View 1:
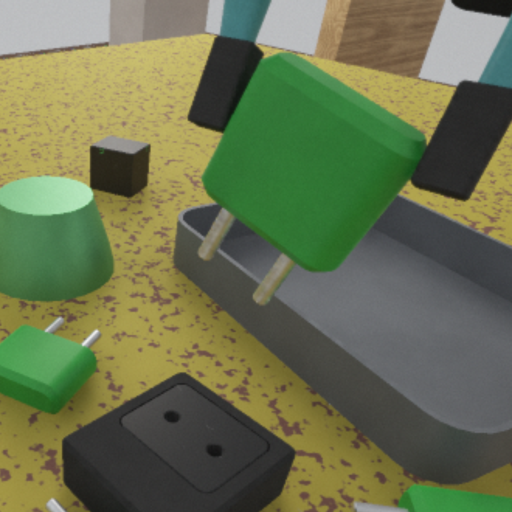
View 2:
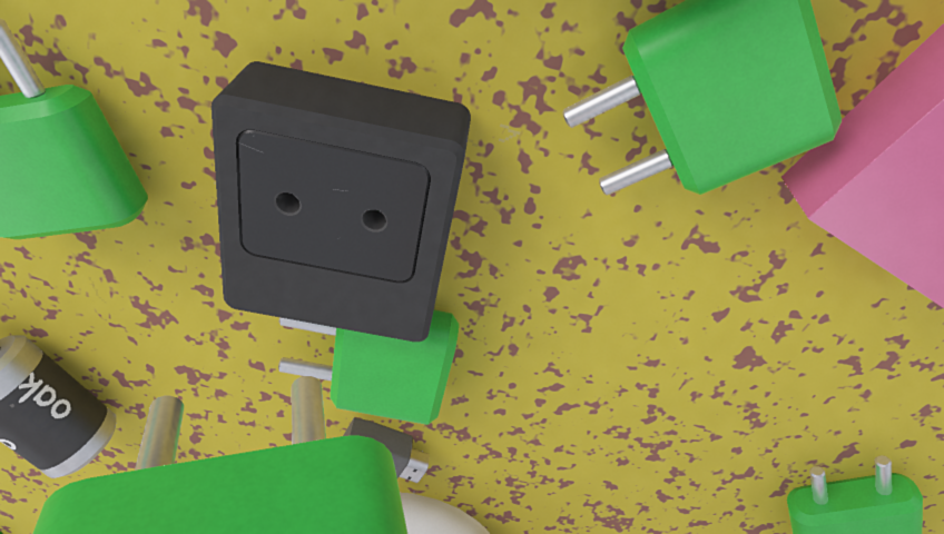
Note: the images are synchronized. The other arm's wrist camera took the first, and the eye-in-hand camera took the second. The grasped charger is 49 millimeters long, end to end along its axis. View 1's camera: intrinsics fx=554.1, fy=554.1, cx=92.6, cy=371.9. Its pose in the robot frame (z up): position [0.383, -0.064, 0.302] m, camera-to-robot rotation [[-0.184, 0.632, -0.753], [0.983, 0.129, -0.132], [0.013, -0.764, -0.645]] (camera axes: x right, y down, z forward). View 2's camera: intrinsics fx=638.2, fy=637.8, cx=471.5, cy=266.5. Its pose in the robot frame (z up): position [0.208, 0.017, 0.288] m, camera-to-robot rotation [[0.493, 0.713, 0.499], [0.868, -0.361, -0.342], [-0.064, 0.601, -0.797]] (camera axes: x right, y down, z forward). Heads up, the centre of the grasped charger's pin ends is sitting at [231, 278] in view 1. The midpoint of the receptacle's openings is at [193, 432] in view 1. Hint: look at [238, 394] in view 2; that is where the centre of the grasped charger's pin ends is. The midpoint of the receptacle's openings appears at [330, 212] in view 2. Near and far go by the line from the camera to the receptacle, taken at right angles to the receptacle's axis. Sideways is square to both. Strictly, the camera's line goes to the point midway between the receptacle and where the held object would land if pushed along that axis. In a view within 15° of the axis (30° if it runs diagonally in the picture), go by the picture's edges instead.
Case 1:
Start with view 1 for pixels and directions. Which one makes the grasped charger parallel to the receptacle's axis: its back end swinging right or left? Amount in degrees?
left, 19°
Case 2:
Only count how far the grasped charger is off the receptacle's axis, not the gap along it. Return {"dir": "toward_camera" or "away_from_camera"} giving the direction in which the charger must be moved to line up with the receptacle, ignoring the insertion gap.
{"dir": "toward_camera"}
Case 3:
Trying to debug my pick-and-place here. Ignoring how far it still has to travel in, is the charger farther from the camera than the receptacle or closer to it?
Farther
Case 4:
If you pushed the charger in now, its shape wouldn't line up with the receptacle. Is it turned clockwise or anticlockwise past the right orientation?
It's turned anticlockwise past it.
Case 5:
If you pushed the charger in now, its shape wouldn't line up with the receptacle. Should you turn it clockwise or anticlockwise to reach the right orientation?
Turn it clockwise.
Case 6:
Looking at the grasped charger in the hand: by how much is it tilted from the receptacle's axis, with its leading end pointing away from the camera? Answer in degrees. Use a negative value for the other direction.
2
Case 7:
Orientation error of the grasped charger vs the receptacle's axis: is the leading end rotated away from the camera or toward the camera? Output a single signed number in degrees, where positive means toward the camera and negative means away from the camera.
-2
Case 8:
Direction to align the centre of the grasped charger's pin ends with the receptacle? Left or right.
left
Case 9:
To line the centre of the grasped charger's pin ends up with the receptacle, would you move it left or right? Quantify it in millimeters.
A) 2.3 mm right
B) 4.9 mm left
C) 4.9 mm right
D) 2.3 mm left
D
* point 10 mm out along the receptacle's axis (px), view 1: [197, 410]
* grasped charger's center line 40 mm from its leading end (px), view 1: [323, 135]
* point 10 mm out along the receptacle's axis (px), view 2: [319, 238]
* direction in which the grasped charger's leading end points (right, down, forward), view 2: [-0.25, -0.50, 0.83]
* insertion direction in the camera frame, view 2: [0.06, -0.60, 0.80]
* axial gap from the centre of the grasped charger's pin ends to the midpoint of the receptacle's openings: 56.0 mm
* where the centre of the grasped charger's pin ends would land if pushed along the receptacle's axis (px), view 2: [331, 196]
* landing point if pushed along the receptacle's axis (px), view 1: [201, 426]
